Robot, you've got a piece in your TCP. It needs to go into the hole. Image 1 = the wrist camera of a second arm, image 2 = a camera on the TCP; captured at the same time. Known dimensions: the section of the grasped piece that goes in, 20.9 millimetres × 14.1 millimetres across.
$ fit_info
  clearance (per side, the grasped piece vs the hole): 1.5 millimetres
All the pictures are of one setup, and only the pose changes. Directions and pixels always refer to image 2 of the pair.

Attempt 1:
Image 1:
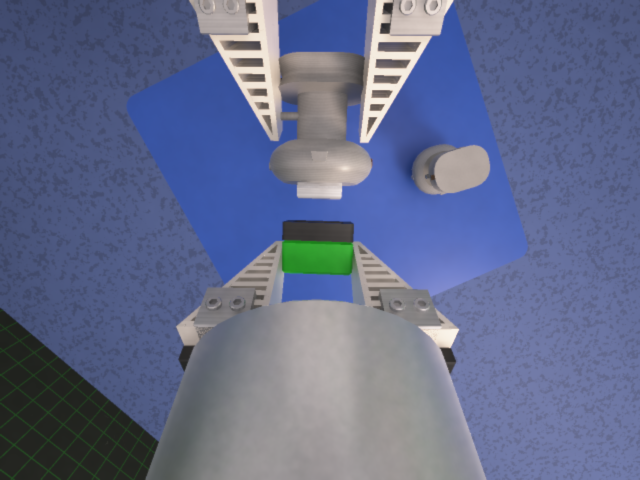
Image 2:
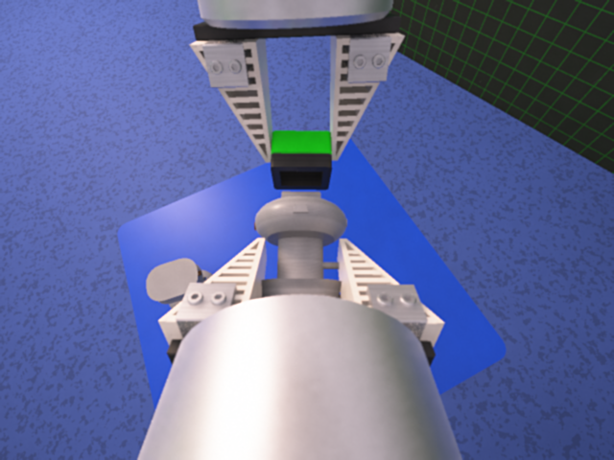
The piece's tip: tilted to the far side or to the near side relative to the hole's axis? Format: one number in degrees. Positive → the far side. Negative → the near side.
0
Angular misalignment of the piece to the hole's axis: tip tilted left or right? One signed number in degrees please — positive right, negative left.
0
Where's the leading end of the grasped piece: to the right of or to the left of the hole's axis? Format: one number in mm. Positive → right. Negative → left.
0.0
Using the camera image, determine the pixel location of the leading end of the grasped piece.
(301, 197)
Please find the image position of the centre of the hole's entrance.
(301, 179)

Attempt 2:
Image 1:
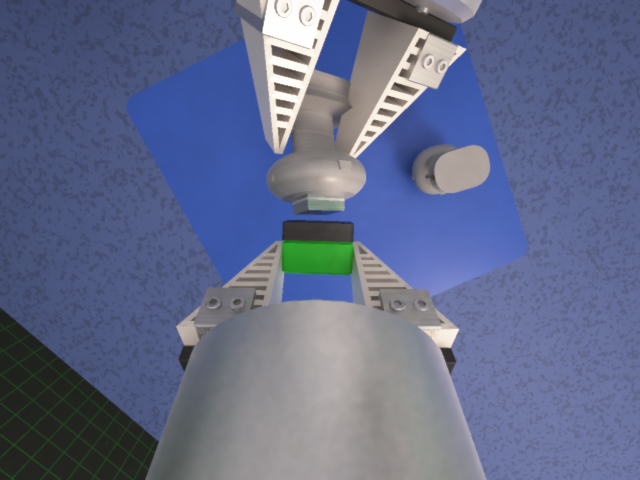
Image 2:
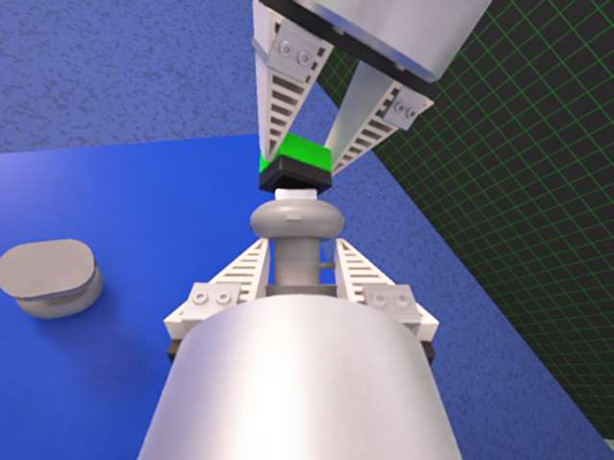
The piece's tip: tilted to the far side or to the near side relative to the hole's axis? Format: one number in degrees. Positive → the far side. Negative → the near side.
-11
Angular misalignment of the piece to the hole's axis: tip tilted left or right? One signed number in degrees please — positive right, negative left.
-1
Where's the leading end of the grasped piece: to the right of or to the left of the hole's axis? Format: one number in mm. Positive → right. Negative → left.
1.3
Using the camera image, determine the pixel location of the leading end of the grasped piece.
(297, 193)
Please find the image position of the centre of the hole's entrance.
(294, 187)

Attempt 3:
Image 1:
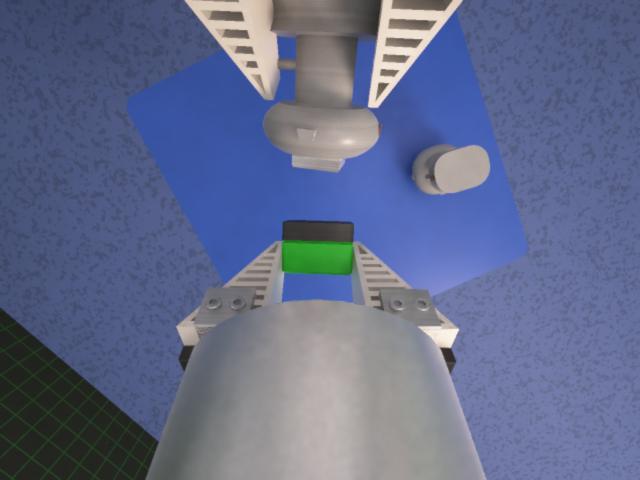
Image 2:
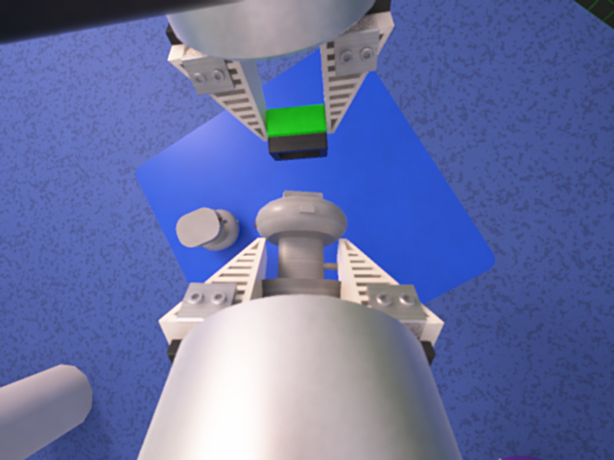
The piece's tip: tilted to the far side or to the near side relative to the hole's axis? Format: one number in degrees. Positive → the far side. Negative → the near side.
22
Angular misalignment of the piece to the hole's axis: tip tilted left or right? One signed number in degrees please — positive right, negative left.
4
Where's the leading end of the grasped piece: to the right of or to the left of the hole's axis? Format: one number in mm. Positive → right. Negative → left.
-0.4
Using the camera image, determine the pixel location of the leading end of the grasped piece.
(301, 197)
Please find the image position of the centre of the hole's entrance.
(299, 154)
